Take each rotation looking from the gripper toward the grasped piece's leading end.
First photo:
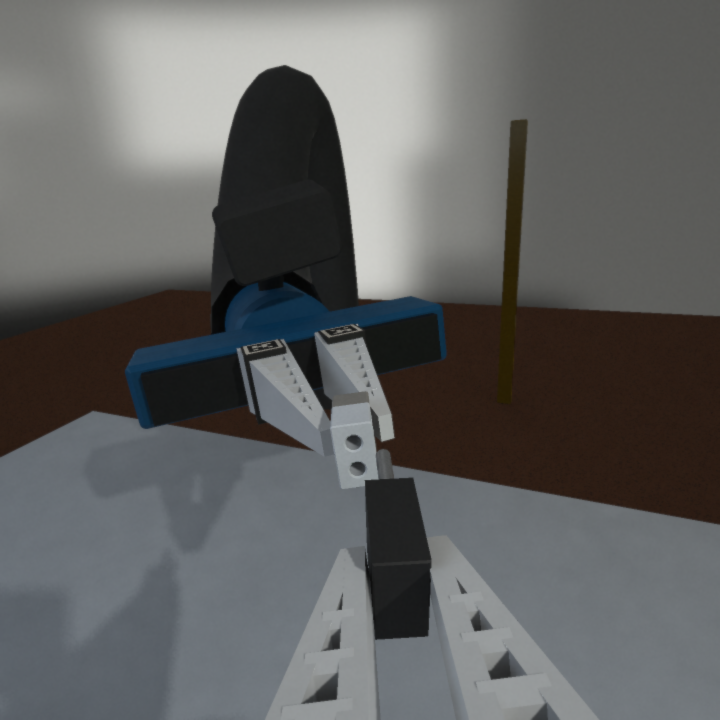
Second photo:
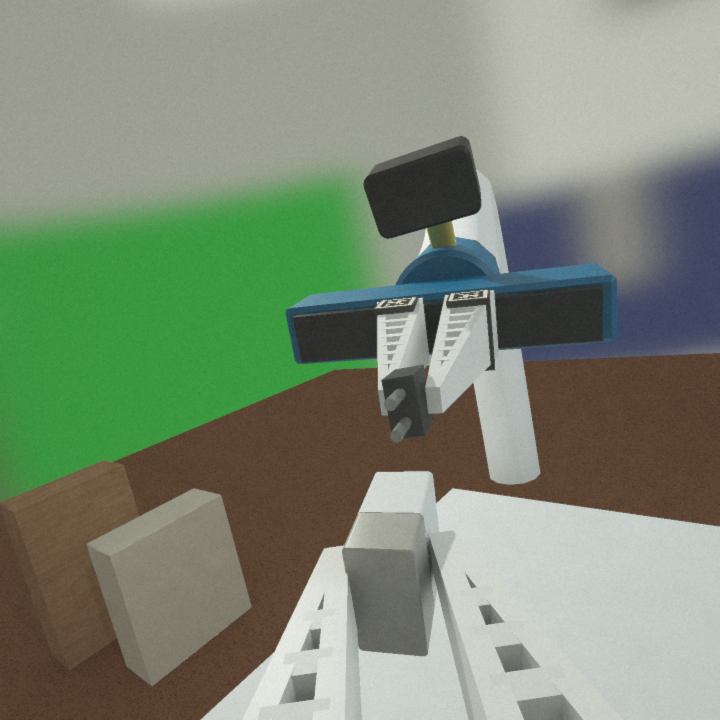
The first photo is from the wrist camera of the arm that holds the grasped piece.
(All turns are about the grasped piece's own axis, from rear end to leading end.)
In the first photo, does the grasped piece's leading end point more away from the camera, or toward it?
Away
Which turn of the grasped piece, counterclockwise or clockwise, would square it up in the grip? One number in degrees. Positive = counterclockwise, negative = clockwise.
6
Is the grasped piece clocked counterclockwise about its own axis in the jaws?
No
